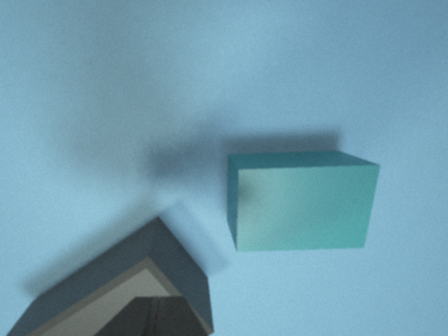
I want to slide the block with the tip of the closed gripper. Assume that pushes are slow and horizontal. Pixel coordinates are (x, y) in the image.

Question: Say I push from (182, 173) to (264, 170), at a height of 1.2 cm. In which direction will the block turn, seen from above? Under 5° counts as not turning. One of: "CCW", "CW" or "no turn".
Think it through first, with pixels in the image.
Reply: In the image, it goes mostly right.
The center of mass is at (291, 197). Projected to the push's height, it's at (286, 193).
The push's line passes above the center of mass.
Pushing right, above the center of mass, turns it clockwise.
Answer: CW
